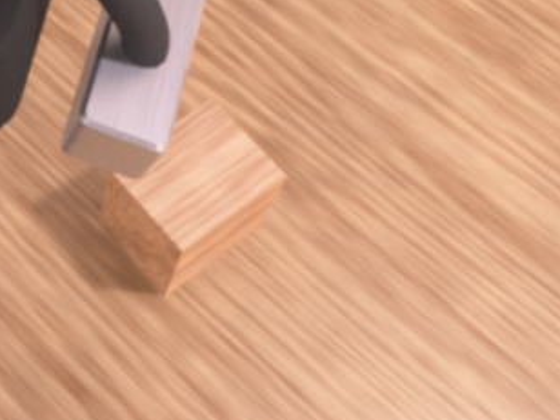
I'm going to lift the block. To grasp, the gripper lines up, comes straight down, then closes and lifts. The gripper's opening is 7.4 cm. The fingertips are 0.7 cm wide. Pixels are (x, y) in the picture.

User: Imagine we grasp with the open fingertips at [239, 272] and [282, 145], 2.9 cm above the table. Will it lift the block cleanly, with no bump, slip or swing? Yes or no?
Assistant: No
